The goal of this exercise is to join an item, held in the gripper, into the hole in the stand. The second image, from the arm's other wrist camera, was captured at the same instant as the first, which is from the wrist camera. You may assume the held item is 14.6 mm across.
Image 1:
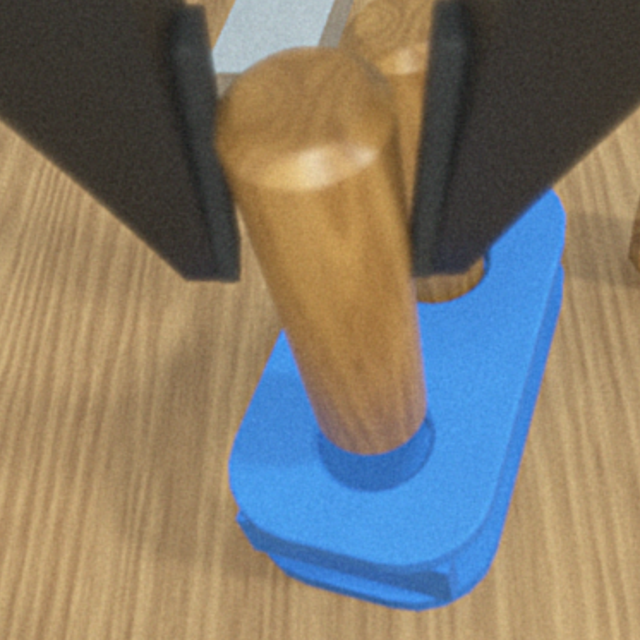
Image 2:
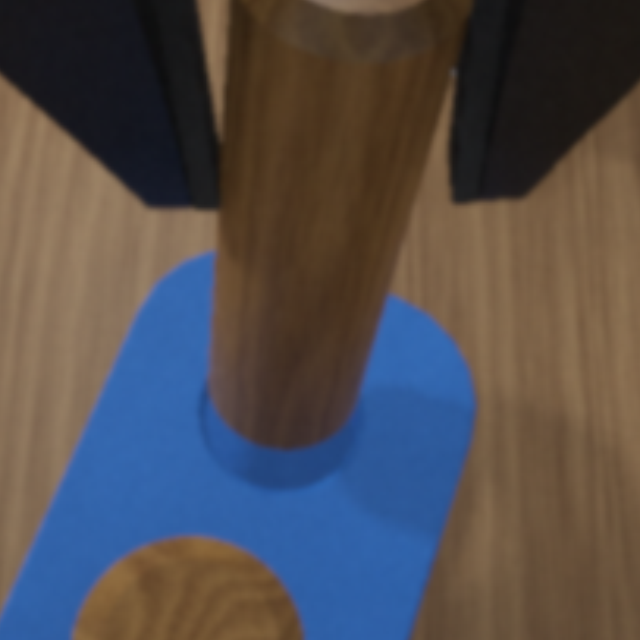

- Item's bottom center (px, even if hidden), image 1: [371, 408]
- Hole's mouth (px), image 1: [372, 435]
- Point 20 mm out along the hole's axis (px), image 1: [348, 354]
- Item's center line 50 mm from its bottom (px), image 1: [313, 160]
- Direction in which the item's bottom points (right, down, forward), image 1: [0.14, 0.45, 0.88]
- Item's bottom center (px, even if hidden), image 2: [282, 388]
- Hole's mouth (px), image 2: [282, 413]
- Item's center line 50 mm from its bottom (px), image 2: [343, 31]
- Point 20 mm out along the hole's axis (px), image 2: [309, 341]
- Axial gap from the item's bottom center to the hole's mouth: 0.7 cm
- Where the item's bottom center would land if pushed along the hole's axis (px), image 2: [274, 412]
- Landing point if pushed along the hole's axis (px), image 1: [379, 435]
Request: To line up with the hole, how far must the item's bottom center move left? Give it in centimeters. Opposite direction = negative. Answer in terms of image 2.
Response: -0.1
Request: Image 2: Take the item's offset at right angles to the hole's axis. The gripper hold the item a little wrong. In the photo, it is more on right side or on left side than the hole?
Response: Left side
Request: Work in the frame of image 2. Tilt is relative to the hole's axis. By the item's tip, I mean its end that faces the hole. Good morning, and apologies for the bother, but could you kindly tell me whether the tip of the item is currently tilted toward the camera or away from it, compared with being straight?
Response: Toward
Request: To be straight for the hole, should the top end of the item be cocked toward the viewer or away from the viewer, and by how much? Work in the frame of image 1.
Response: Away from the viewer, 7°
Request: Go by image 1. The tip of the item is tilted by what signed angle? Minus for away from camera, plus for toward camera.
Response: -7°
